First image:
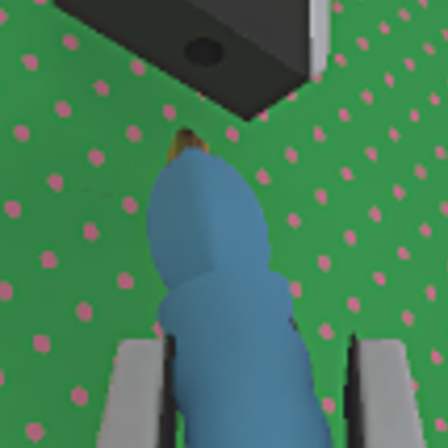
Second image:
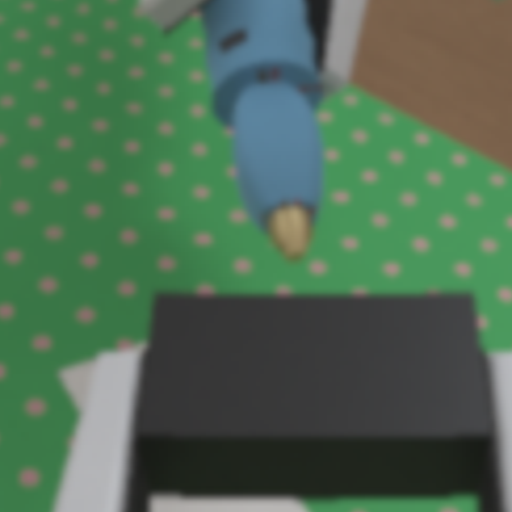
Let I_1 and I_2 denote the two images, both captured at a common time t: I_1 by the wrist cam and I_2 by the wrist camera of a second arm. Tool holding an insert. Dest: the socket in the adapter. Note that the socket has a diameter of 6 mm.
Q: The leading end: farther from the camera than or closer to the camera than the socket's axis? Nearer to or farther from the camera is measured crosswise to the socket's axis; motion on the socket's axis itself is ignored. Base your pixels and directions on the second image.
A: Farther
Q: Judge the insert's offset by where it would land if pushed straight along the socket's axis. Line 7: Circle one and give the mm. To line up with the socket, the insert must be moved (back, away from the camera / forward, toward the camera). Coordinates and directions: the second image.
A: Forward, toward the camera, 2.9 mm
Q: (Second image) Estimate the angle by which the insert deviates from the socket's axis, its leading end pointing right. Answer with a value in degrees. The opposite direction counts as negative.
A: 9
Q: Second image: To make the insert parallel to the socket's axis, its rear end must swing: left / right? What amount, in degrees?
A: Right, 9°
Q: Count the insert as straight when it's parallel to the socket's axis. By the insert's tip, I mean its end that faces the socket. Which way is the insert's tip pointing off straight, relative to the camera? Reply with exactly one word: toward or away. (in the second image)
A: away
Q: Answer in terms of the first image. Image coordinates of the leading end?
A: [183, 133]
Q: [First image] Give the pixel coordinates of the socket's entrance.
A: [204, 52]
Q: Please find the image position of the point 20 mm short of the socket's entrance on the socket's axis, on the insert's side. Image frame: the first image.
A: [199, 162]
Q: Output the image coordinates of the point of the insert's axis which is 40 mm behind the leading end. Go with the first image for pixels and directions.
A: [245, 393]
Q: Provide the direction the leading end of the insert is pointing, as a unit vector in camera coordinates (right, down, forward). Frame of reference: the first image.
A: [-0.20, -0.71, 0.67]
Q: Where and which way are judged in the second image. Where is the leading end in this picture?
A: [295, 257]
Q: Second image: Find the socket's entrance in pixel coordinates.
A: [288, 326]
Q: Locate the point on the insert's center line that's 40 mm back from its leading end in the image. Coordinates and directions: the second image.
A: [256, 39]
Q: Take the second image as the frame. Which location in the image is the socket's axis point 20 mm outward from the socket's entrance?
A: [291, 207]
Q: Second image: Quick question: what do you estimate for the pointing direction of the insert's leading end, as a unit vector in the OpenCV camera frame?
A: [0.15, 0.73, -0.67]
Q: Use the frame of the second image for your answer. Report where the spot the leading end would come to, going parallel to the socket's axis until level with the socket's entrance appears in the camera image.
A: [294, 340]
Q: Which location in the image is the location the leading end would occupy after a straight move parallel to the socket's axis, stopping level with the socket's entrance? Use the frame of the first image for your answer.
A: [188, 60]
